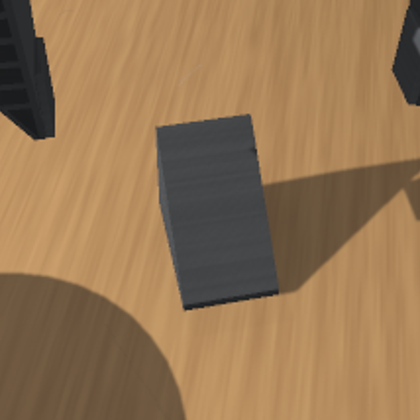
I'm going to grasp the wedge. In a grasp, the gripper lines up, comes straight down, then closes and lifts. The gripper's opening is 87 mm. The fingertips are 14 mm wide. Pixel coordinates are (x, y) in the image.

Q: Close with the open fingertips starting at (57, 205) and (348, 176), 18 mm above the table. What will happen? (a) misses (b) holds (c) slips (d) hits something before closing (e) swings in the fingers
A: b
